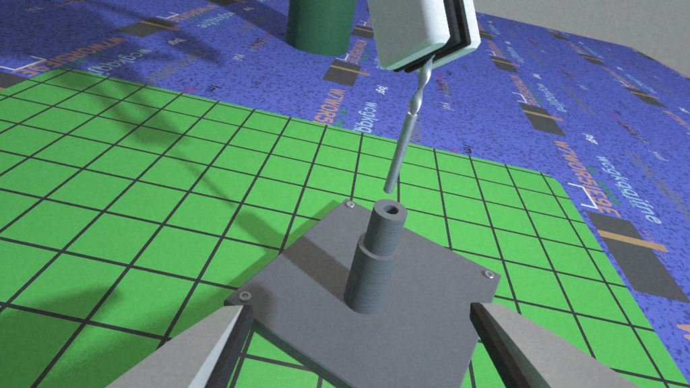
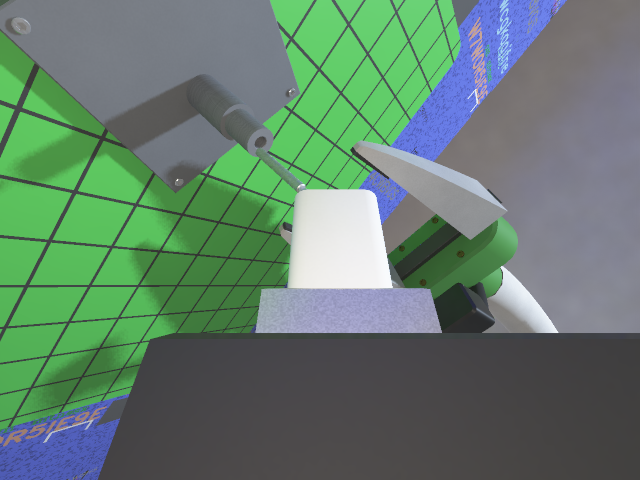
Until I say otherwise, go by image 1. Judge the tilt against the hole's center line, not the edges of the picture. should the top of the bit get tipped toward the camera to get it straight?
yes
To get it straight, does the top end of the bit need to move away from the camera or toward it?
Toward
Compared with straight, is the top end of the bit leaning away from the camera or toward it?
Away
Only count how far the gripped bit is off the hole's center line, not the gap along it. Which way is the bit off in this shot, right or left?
It's off to the left.
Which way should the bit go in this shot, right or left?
It should go right.
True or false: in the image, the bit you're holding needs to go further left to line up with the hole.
False
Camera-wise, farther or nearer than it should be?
Farther
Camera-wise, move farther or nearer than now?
Nearer
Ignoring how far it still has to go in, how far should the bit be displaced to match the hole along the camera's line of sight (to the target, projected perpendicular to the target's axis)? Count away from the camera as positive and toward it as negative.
-2.6 mm
